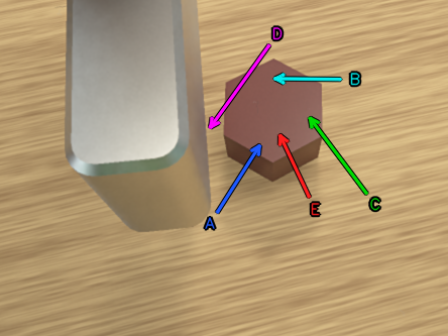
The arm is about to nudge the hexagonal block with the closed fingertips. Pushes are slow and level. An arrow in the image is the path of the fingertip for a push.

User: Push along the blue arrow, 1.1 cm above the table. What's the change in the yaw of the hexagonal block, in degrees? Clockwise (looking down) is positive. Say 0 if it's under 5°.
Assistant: 0
